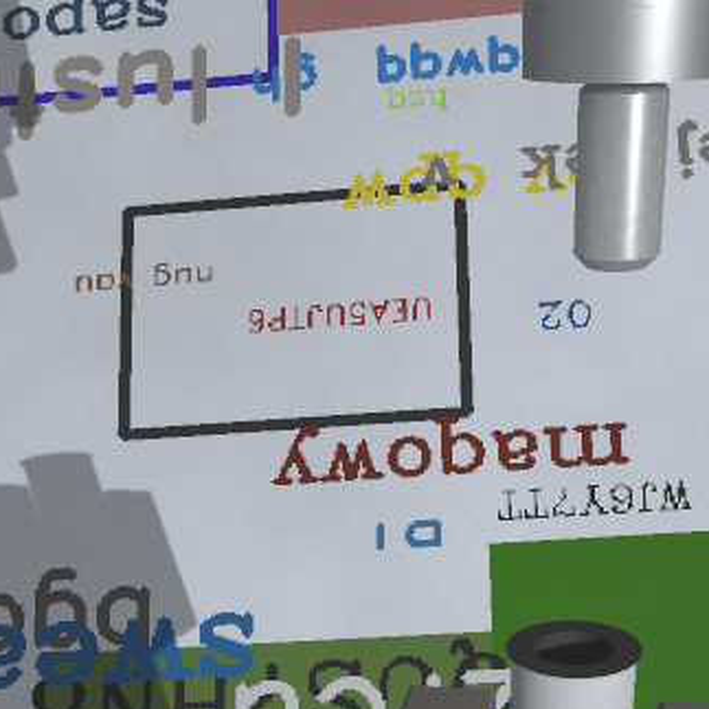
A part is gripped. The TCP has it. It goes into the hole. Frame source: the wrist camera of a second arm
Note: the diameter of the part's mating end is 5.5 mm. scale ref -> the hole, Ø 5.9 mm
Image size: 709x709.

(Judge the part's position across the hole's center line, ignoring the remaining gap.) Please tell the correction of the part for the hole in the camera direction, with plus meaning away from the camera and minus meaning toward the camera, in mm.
+1 mm

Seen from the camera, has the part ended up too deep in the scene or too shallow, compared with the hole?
Too shallow

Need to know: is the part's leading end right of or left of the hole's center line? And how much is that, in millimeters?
Right, 2 mm

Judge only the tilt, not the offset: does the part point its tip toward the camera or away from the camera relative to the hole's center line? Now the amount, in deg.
Toward, 1°
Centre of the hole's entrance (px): (573, 648)
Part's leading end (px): (616, 266)
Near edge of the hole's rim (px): (572, 665)
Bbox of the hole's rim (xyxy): [533, 632, 614, 665]
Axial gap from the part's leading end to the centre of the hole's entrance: 27 mm
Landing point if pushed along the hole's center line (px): (596, 655)
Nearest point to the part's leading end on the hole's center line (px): (589, 263)
